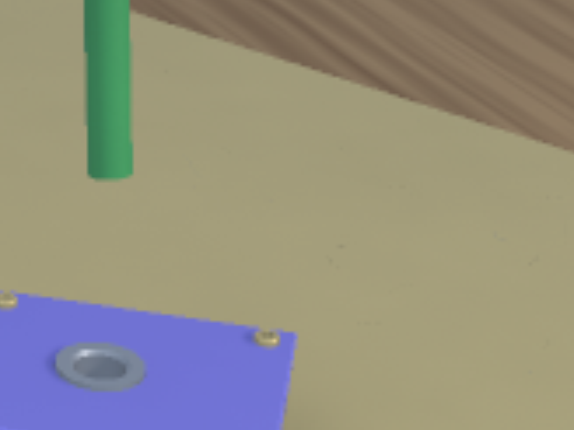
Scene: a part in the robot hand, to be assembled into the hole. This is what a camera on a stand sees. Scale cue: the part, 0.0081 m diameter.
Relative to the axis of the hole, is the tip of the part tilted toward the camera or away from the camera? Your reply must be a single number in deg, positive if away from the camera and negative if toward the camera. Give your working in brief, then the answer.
Tip at (110, 173)
20 mm back along its center line: (108, 68)
If it were straight, that would be at (121, 74)
The difference has a component of 5.9 px away from the camera
At about 2.24 px/mm, that's 5.9 / 2.24 = 2.6 mm
Its back end leans asin(2.6 / 20) = 7° that way, so its tip points toward the camera
Answer: -7
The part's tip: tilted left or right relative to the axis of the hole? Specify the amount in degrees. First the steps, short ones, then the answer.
Tip at (110, 173)
20 mm back along its center line: (108, 68)
If it were straight, that would be at (121, 74)
The difference has a component of 14.0 px left
At about 5.63 px/mm, that's 14.0 / 5.63 = 2.5 mm
Its back end leans asin(2.5 / 20) = 7° that way, so its tip points right
Answer: Right, 7°
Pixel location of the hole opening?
(100, 364)
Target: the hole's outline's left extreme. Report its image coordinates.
(74, 361)
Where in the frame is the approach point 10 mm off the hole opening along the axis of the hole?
(105, 319)
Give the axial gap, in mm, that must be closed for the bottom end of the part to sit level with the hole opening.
41.0 mm
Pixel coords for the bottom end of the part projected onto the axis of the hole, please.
(122, 173)
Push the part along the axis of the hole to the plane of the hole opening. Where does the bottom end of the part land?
(88, 364)
